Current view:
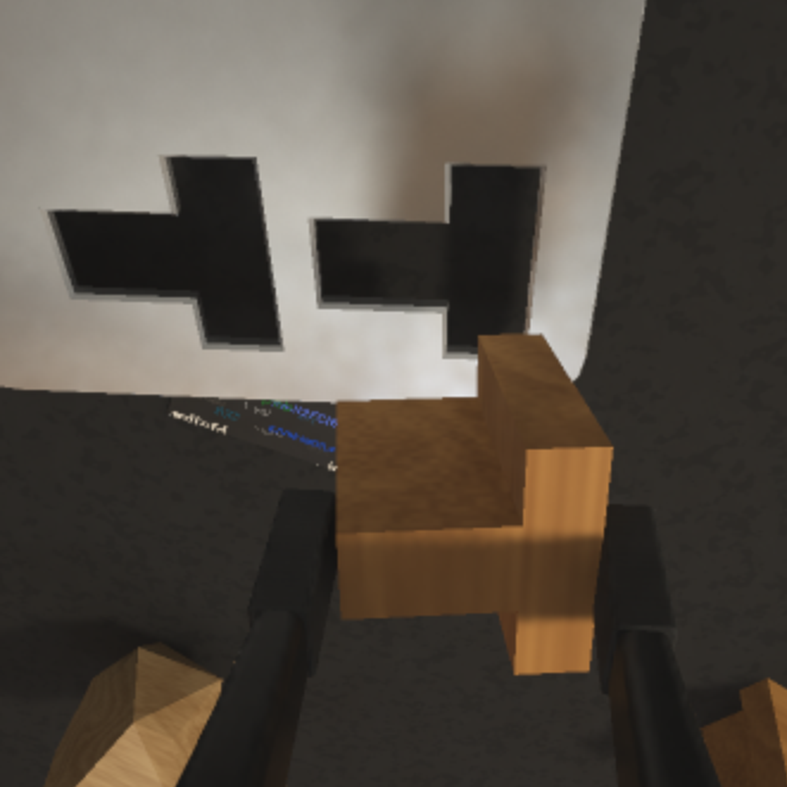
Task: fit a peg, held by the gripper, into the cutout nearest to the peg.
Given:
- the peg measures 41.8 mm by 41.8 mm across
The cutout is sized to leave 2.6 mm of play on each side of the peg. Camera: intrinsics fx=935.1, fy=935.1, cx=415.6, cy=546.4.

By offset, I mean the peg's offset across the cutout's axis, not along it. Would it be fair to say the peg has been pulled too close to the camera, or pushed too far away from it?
pushed
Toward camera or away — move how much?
17 mm toward the camera.
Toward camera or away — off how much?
17 mm away from the camera.
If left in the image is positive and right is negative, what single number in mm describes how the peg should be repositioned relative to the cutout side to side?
+7 mm
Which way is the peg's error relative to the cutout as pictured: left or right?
Right
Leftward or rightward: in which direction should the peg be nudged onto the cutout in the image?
Leftward
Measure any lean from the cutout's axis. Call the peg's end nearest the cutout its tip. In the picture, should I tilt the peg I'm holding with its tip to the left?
No
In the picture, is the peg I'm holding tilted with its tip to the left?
Yes
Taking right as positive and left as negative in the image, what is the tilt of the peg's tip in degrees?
-7°
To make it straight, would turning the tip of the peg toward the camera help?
Yes
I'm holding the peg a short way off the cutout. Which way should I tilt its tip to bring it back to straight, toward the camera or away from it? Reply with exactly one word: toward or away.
toward
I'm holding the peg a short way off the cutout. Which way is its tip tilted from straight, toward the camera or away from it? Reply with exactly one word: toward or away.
away
